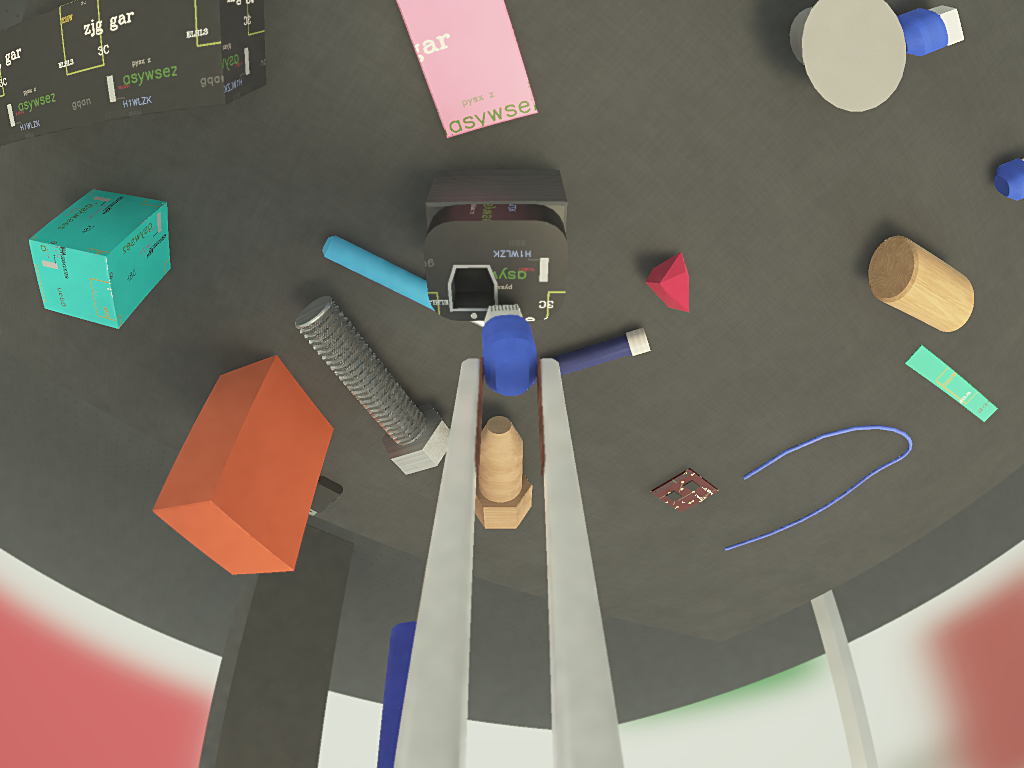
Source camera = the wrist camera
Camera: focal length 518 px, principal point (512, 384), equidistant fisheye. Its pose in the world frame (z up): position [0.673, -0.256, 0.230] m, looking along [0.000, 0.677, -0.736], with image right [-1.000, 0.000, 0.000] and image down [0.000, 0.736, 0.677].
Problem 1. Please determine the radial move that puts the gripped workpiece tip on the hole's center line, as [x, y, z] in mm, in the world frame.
[9.7, -11.8, 0.0]

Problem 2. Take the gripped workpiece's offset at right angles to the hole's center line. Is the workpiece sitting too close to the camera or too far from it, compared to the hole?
Too far

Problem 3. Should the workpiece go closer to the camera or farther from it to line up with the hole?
Closer

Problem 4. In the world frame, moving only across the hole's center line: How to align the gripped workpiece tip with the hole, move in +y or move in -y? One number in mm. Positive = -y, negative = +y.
11.8

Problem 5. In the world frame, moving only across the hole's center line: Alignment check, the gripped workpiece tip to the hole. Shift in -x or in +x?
+x

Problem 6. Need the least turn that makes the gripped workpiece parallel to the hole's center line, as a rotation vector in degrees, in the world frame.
[-7, 5, 0]

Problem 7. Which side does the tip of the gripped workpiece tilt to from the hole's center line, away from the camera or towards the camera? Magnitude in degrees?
Away, 7°

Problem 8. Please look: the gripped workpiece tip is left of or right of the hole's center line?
Right

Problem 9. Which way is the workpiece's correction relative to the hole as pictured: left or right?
Left

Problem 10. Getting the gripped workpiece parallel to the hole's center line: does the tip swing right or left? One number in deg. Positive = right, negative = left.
5

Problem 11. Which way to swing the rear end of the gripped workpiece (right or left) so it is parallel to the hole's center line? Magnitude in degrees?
Left, 5°
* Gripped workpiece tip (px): (503, 324)
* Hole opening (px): (472, 288)
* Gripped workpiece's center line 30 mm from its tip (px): (512, 378)
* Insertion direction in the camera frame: [0.00, -0.68, 0.74]
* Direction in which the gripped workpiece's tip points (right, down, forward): [-0.09, -0.59, 0.81]
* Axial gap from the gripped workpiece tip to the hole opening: 3.3 mm
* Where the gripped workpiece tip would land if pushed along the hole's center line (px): (504, 318)
